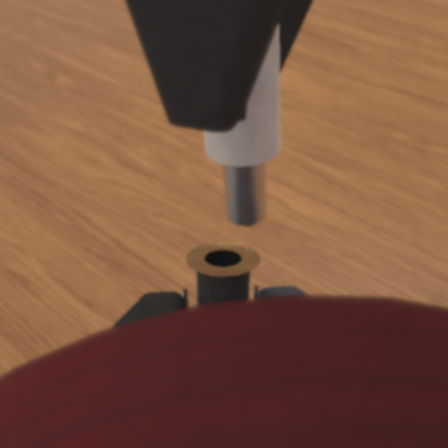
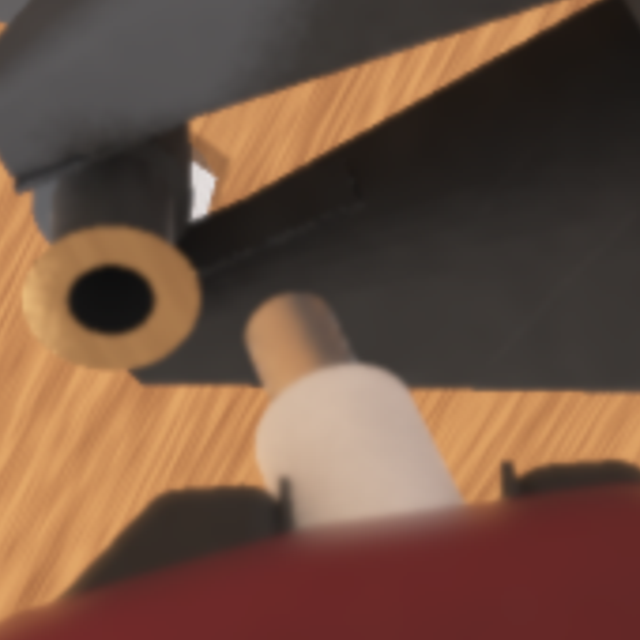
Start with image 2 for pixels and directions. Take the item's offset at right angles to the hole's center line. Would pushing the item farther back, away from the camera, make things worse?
No
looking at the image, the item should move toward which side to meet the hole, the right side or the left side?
the left side
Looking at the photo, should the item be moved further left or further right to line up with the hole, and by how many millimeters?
Further left, 11.1 mm
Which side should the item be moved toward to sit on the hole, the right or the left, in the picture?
left
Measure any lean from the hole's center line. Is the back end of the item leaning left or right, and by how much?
Right, 11.2°
